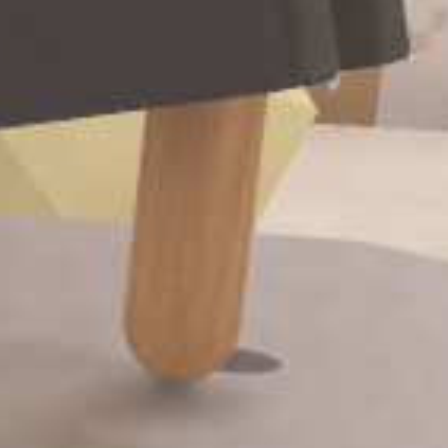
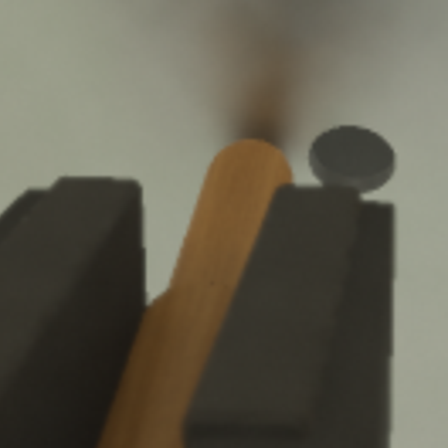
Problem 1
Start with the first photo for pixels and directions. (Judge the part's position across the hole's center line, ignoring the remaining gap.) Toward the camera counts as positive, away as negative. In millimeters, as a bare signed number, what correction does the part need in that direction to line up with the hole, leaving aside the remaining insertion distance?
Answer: -9
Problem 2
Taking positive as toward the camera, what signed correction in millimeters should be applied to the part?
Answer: -9 mm
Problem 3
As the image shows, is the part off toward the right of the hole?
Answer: No
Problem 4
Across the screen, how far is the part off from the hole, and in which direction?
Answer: 3 mm to the left
